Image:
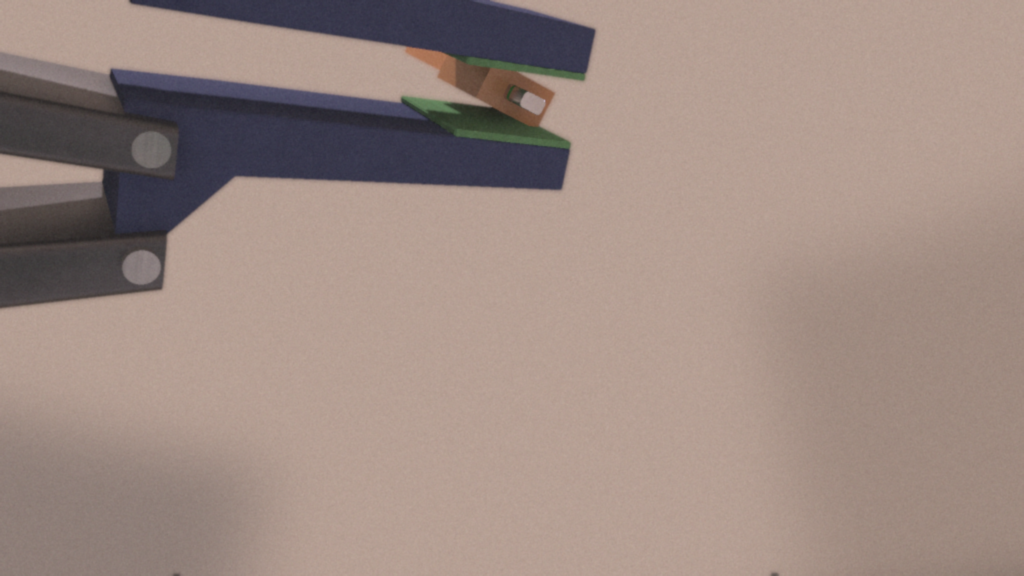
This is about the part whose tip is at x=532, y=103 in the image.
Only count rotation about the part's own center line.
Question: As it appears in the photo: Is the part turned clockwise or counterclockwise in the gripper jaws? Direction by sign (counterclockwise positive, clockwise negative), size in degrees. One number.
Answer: -18
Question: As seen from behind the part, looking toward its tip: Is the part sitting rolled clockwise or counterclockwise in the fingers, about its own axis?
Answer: Counterclockwise
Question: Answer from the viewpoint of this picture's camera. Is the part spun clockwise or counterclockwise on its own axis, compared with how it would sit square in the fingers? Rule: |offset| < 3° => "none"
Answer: Clockwise
